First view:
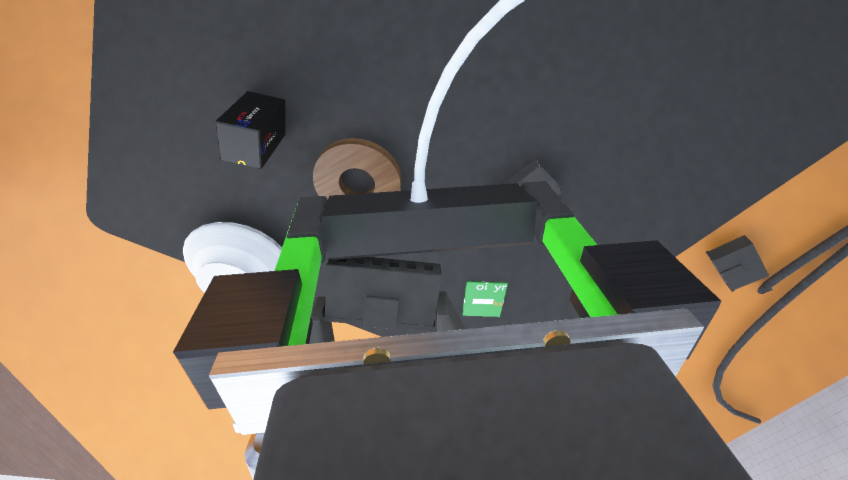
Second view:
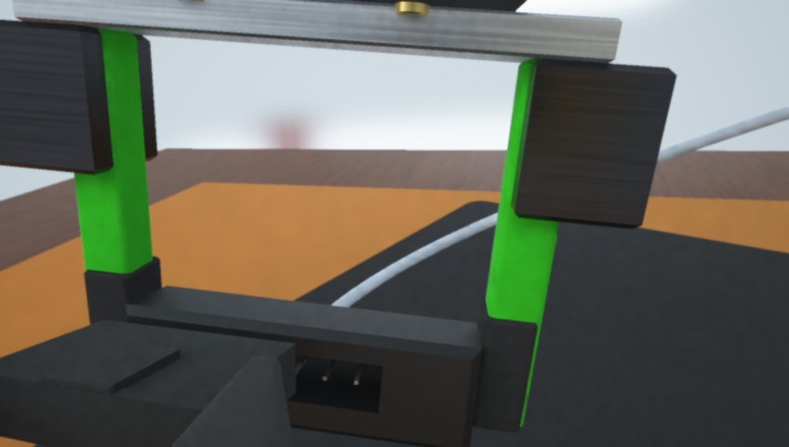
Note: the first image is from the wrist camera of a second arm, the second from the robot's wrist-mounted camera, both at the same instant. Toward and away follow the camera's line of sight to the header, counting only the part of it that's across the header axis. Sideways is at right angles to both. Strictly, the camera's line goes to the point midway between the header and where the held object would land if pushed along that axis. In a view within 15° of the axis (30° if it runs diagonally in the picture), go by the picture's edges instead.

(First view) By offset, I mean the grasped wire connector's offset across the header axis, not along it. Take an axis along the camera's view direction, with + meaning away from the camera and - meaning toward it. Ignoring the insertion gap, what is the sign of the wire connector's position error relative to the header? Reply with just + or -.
-
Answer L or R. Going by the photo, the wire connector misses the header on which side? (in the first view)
L
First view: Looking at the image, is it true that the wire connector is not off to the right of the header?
Yes
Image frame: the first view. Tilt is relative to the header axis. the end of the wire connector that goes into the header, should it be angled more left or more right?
left
